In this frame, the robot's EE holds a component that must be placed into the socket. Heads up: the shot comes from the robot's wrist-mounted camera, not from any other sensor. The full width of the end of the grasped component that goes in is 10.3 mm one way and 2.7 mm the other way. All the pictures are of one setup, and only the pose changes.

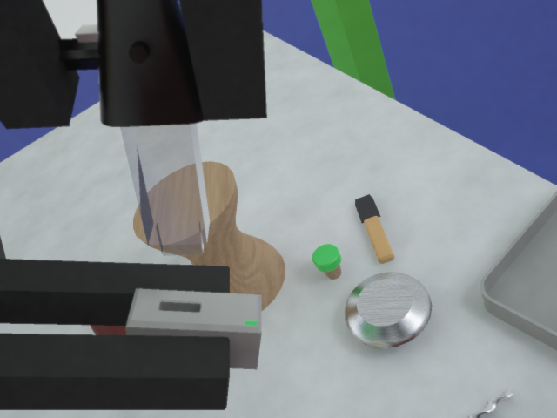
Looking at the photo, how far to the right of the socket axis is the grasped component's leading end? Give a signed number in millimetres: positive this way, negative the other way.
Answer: 1

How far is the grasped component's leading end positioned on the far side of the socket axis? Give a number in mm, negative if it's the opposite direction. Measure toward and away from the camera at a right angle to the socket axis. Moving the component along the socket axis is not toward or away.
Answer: 5

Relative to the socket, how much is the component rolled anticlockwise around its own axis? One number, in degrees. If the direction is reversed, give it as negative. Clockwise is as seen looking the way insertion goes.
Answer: 0
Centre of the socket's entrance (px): (179, 306)
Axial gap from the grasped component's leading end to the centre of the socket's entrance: 14 mm

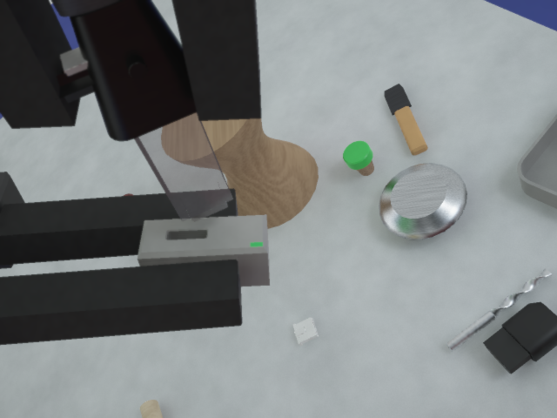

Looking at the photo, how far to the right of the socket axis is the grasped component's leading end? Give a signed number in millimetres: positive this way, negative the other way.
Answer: 7

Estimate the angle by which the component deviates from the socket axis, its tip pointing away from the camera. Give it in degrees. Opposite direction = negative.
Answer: 5

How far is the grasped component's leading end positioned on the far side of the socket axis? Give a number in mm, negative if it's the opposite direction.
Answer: 3

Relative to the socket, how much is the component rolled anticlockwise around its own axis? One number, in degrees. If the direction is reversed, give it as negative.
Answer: 20
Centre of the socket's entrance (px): (186, 234)
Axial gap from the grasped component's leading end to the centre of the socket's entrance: 3 mm

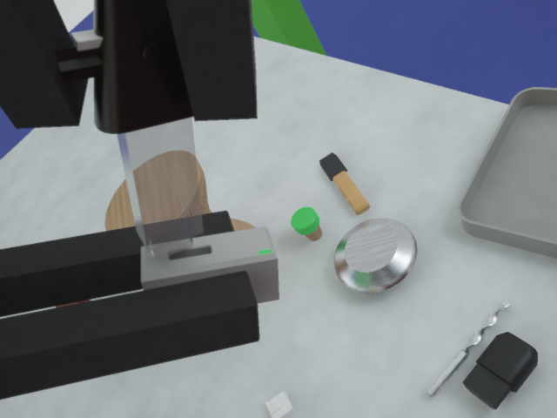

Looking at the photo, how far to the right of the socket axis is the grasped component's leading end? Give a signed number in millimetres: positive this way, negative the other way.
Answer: -4

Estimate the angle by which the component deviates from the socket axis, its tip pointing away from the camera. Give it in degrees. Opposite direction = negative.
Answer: 1

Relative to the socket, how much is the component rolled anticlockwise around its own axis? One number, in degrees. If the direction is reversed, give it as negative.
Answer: 17
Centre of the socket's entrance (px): (190, 252)
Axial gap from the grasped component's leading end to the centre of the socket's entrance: 1 mm

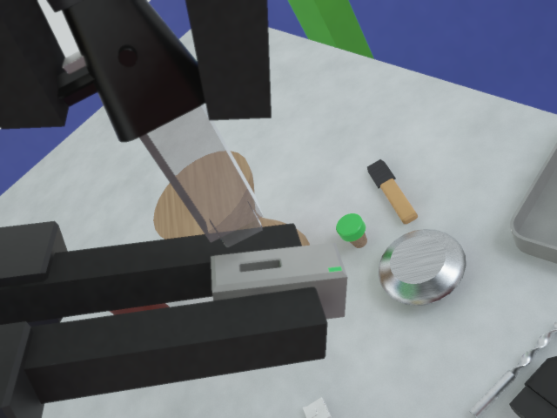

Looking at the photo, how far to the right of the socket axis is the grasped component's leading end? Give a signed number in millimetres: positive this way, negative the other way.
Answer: -3

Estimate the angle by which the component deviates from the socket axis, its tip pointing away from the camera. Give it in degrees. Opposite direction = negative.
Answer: 1

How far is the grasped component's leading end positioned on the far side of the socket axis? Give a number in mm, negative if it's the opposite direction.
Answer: 2

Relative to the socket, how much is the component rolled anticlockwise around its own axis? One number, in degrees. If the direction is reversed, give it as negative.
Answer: 7
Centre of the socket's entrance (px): (259, 264)
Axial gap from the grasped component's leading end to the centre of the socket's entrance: 8 mm

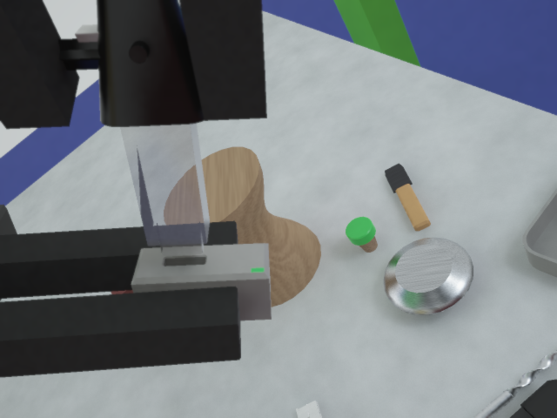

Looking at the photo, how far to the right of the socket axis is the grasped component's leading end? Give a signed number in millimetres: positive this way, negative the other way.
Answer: 0

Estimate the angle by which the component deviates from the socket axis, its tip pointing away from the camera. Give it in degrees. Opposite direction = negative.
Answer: 0

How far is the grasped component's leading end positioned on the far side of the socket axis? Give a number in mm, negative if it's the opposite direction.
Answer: 0

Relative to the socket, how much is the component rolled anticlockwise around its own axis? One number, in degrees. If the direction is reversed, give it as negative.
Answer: 0
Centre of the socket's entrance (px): (184, 260)
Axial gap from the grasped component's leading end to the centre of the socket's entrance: 3 mm

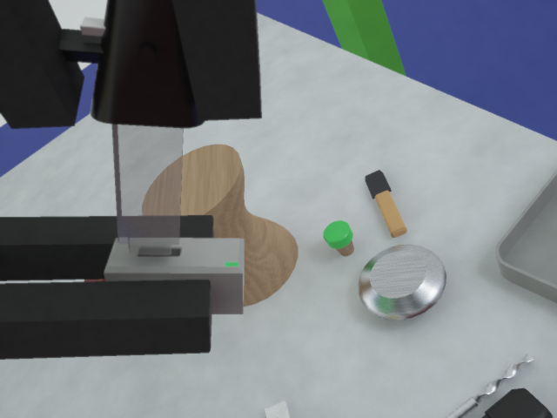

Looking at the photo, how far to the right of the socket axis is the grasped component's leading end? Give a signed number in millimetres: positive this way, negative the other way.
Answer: -2

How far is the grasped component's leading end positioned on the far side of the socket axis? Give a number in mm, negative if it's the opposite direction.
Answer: -1

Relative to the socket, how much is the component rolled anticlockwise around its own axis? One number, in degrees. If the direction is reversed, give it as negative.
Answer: 6
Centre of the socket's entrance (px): (159, 251)
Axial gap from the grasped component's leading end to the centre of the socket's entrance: 1 mm

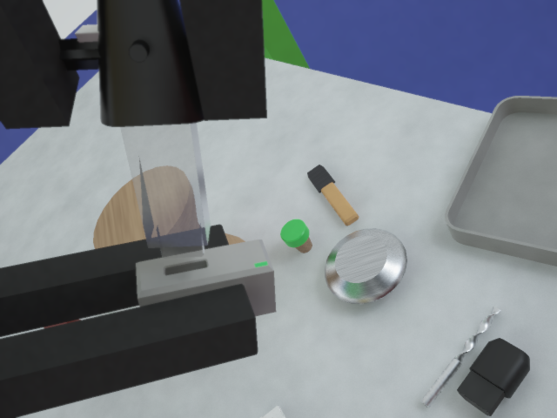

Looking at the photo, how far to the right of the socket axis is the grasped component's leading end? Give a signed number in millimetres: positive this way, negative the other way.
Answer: 0

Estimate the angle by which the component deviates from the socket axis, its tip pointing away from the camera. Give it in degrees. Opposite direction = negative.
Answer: 0

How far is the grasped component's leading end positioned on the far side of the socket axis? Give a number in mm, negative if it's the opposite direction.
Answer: 0

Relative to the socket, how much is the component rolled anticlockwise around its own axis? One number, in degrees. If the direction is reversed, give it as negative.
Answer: -13
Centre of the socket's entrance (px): (185, 266)
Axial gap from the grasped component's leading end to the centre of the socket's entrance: 4 mm

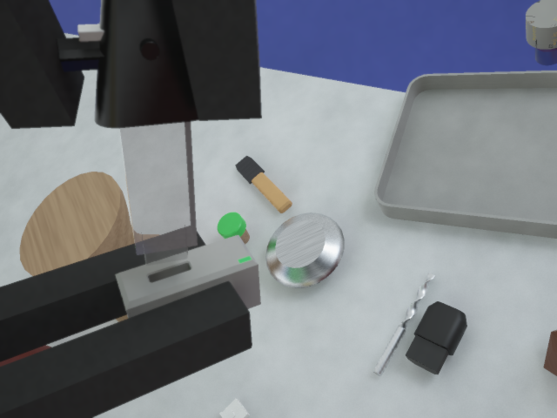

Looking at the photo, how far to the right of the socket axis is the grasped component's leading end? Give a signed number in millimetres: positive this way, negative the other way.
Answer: 0

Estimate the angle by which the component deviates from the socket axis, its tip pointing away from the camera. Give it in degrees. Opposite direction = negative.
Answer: -3

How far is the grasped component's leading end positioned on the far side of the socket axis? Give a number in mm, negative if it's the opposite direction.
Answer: 0

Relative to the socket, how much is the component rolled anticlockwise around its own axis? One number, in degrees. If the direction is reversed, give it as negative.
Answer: -7
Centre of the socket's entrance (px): (169, 271)
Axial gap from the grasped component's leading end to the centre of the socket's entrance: 4 mm
